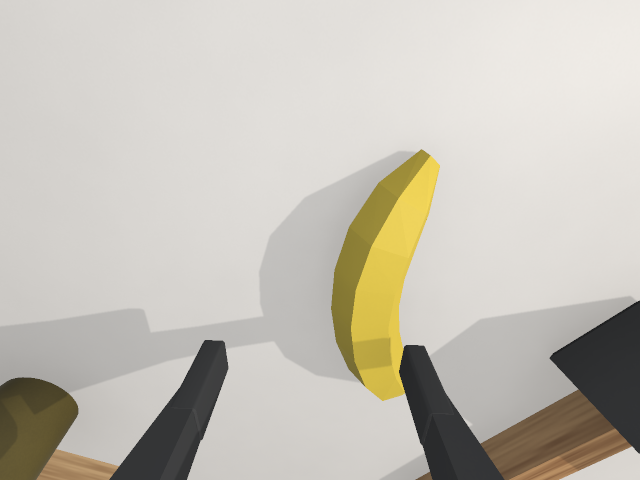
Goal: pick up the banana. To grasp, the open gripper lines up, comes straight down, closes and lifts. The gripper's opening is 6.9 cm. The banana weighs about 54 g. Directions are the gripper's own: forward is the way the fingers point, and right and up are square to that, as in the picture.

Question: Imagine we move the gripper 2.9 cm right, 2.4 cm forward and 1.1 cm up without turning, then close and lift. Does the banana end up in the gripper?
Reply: Yes.
